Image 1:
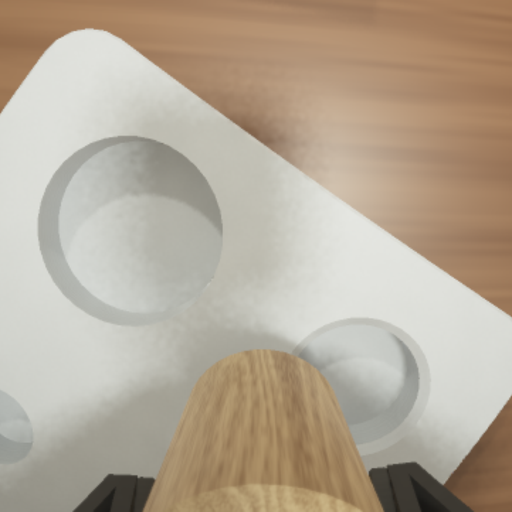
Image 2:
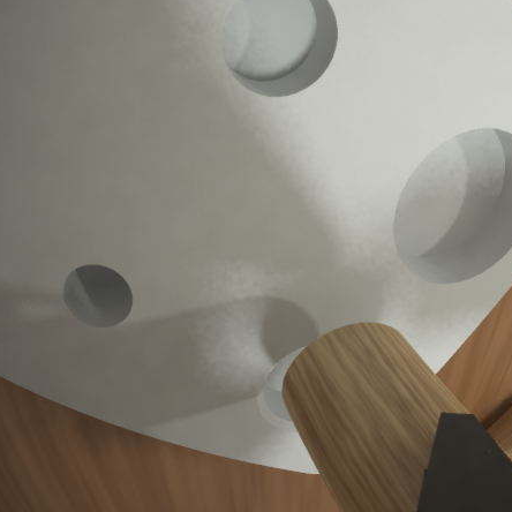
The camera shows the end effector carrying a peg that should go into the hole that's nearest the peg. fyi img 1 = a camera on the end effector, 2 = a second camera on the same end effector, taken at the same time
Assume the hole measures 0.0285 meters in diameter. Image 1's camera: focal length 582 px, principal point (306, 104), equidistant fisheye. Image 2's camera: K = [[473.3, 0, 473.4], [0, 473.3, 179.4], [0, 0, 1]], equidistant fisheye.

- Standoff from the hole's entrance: 13.4 mm
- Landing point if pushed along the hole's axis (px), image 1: (262, 393)
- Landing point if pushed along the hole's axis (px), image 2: (322, 330)
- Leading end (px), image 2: (344, 371)
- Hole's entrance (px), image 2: (320, 390)
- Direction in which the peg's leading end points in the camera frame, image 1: [-0.07, 0.18, 0.98]
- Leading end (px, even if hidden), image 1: (263, 417)
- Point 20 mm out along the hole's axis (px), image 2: (352, 451)
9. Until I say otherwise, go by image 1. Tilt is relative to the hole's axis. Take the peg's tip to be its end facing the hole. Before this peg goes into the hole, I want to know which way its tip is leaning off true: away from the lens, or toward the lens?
Away from the lens
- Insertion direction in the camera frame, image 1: [-0.07, 0.14, 0.99]
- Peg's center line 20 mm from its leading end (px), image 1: (263, 460)
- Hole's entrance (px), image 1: (356, 389)
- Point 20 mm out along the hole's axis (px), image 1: (373, 425)
